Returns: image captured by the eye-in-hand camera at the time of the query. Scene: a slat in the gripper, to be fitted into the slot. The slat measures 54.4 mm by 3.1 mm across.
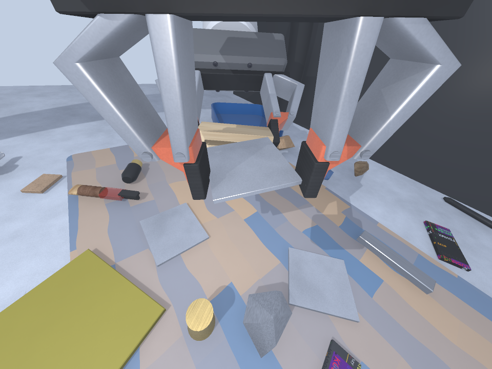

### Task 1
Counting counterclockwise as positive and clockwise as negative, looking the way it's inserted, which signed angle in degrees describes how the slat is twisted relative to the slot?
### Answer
9°
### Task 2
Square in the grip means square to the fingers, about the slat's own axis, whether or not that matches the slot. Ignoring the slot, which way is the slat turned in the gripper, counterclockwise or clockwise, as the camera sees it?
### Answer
It's turned counterclockwise in the gripper.
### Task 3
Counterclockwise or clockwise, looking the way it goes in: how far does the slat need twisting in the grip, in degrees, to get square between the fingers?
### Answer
clockwise, 3 degrees
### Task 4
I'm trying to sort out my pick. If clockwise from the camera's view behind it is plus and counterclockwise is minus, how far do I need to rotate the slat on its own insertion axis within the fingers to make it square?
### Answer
3°
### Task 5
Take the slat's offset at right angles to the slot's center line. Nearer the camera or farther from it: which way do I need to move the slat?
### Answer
Farther from it.
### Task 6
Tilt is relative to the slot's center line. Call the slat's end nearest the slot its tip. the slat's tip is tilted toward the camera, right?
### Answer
yes
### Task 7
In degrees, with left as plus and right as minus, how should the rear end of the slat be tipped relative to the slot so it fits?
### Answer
+13°
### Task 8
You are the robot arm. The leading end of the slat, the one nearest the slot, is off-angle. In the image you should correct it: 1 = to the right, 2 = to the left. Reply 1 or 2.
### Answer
1
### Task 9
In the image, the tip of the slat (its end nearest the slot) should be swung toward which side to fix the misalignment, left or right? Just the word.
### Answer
right
